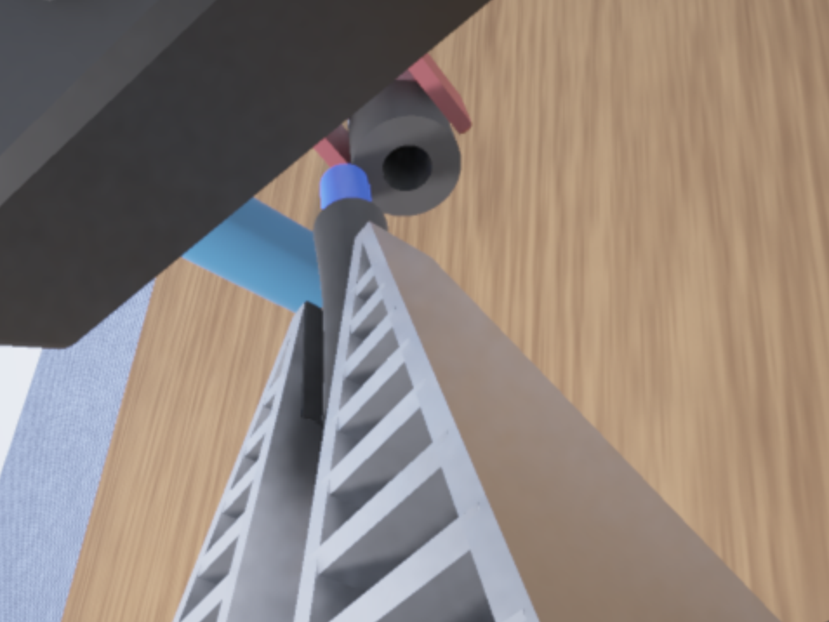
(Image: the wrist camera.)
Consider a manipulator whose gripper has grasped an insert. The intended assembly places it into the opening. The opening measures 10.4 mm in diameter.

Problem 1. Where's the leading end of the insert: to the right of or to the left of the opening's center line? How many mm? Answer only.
Left, 13.3 mm
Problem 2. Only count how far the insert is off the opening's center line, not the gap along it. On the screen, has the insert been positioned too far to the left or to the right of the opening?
It has been positioned too far to the left.
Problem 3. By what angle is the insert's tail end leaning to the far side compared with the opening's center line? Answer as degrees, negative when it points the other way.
-1.5
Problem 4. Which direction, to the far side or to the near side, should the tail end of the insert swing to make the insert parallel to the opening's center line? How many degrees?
Far side, 1.5°
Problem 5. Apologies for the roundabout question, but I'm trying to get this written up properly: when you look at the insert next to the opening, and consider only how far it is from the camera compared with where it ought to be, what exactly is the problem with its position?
It's too far from the camera
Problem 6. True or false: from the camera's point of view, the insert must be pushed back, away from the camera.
False
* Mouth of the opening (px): (407, 168)
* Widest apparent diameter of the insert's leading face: 46 px
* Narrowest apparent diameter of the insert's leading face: 42 px
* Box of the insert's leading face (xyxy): [321, 163, 367, 206]
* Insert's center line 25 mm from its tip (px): (352, 245)
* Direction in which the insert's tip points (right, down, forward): [-0.06, -0.58, 0.81]
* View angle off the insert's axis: 25.3°
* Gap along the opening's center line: 1.0 mm
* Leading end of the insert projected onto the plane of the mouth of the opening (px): (344, 183)
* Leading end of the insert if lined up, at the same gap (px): (407, 170)
